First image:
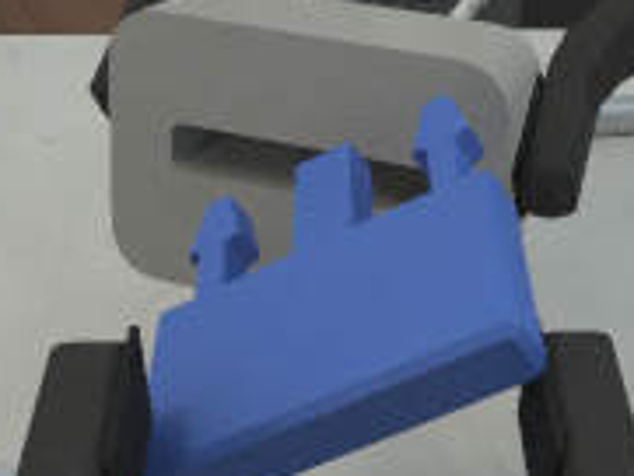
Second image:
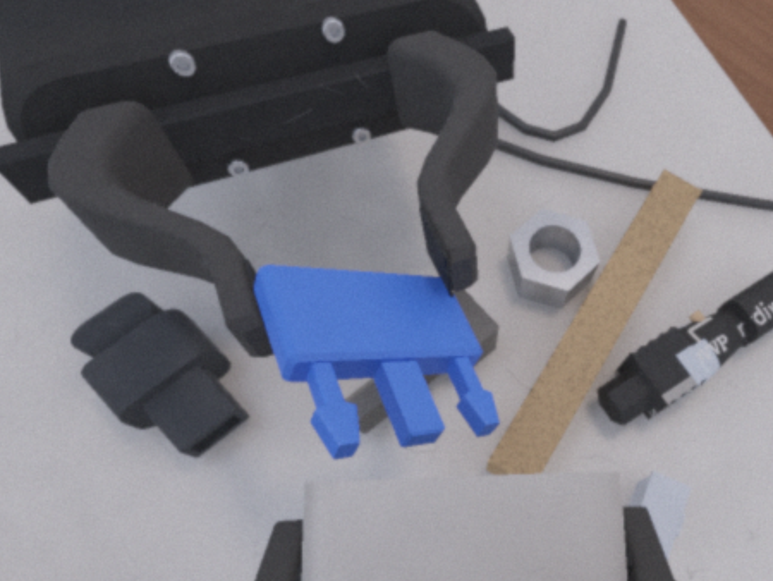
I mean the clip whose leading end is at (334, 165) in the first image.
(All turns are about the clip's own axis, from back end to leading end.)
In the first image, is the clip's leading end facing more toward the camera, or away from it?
Away
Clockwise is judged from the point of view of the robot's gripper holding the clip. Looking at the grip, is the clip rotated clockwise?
No
